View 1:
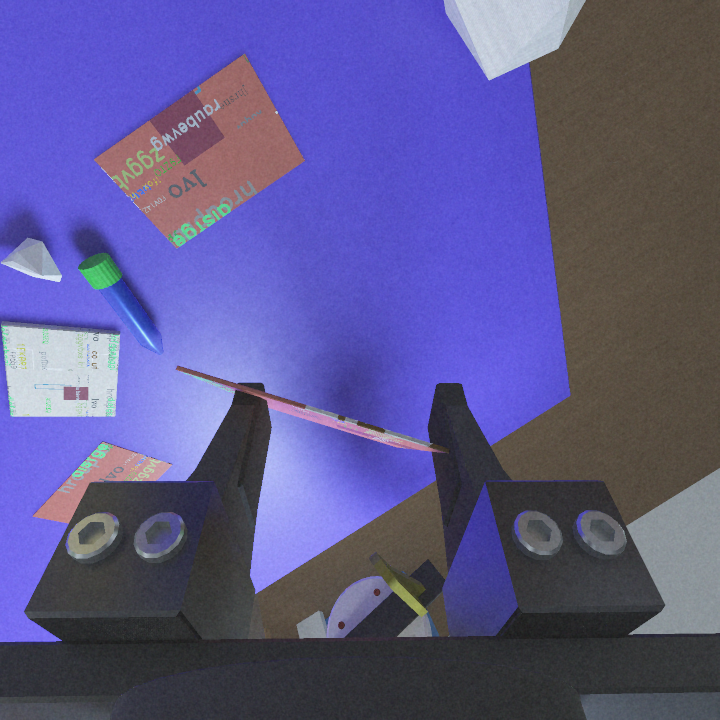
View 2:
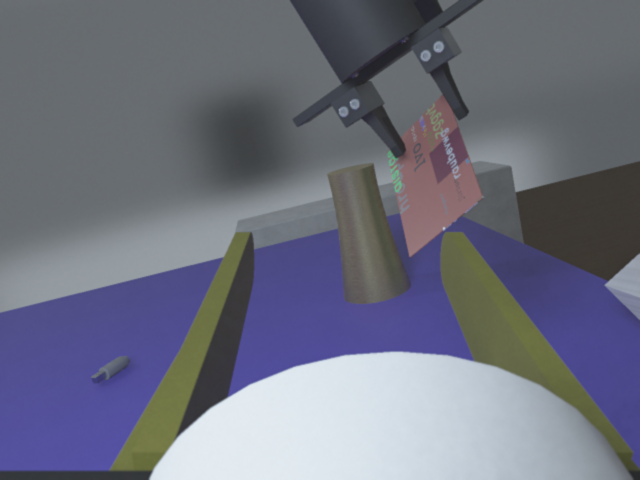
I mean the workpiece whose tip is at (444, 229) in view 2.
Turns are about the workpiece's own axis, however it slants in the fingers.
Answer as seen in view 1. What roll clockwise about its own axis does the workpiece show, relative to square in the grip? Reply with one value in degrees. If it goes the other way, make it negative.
17

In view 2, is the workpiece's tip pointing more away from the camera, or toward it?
Toward

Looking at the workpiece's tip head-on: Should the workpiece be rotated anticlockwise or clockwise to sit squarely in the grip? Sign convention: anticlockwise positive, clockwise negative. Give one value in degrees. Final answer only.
-17

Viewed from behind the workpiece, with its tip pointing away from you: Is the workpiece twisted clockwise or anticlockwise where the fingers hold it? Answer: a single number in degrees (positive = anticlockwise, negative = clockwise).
-17

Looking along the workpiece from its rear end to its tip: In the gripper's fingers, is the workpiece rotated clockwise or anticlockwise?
Clockwise
